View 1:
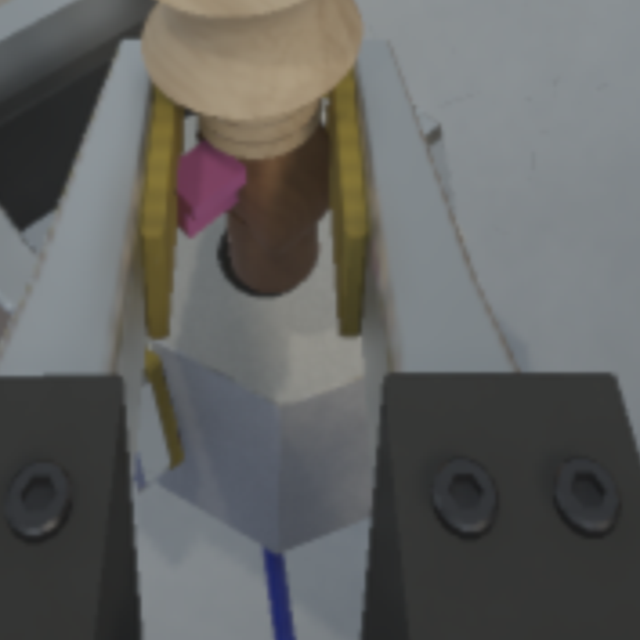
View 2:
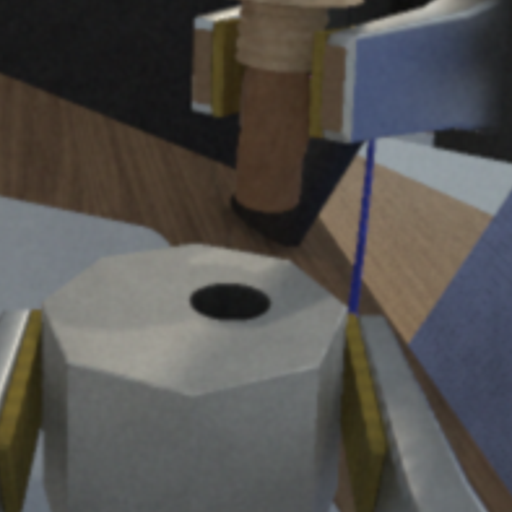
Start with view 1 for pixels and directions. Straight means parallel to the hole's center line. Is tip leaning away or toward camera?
toward

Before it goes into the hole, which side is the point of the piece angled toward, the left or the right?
It's angled toward the right.

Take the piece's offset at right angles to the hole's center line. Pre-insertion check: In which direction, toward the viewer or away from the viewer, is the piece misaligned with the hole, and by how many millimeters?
Toward the viewer, 10.3 mm

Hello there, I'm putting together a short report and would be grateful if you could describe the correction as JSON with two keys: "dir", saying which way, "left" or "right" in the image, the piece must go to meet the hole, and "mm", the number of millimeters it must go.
{"dir": "left", "mm": 1.3}

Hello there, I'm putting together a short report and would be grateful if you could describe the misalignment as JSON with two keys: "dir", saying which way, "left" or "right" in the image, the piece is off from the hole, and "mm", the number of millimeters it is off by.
{"dir": "right", "mm": 1.3}

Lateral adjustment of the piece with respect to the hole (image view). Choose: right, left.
Left
